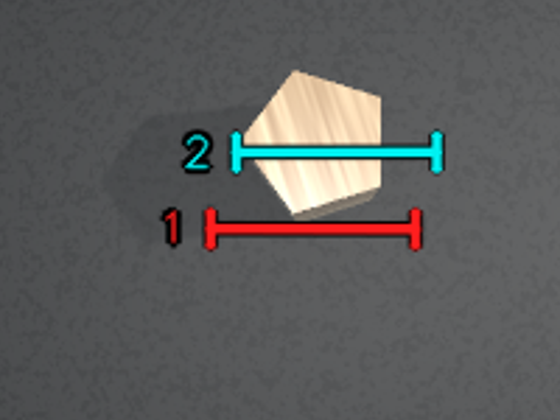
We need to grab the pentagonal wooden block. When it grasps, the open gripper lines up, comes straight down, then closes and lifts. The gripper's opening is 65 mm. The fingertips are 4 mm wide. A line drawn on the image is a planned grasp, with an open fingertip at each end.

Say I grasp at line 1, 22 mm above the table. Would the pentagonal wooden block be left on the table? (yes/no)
yes
